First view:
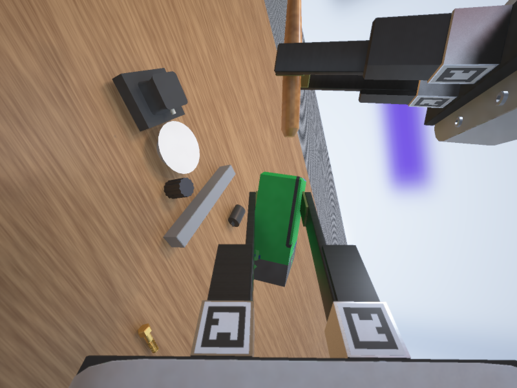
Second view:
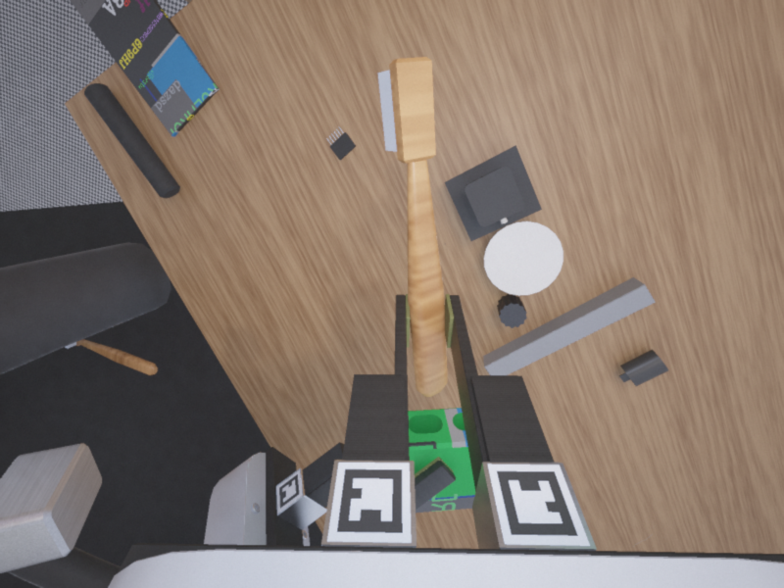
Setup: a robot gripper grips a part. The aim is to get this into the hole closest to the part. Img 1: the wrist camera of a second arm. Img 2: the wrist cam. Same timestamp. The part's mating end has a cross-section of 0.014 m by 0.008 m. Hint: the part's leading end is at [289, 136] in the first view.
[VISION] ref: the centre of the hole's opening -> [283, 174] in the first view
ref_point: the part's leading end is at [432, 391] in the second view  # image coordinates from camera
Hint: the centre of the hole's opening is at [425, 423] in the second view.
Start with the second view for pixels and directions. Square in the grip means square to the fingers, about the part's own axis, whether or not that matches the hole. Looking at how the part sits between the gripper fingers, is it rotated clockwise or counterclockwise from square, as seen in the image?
Counterclockwise

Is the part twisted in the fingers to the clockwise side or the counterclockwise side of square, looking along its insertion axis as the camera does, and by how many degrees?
the counterclockwise side, 29 degrees

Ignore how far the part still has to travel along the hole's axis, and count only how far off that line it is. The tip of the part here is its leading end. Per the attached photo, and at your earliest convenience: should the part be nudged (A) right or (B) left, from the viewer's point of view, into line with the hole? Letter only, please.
B

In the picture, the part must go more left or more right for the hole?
More left
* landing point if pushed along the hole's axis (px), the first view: [283, 174]
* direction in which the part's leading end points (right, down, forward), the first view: [-0.01, 0.99, 0.14]
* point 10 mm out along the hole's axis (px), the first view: [286, 156]
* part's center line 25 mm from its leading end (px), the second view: [428, 341]

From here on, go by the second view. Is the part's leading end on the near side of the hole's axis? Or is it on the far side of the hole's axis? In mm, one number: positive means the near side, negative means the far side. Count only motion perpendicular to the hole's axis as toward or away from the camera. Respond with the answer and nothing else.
-0.3
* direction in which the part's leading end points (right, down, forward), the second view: [0.10, 0.88, 0.46]
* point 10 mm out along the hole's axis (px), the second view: [426, 409]
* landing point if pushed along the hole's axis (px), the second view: [429, 423]

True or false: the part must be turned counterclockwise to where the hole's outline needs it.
False

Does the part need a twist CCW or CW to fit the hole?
It needs a 24° twist CW.
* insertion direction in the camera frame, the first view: [-0.14, 0.99, 0.07]

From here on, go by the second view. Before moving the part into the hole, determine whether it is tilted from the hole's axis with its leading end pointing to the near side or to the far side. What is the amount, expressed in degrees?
5° to the near side

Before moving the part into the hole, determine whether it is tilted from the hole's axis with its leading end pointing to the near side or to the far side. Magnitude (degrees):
5° to the near side
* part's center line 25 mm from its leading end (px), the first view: [291, 89]

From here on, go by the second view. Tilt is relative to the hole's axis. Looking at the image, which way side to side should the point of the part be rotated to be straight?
Left

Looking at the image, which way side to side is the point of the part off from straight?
Right
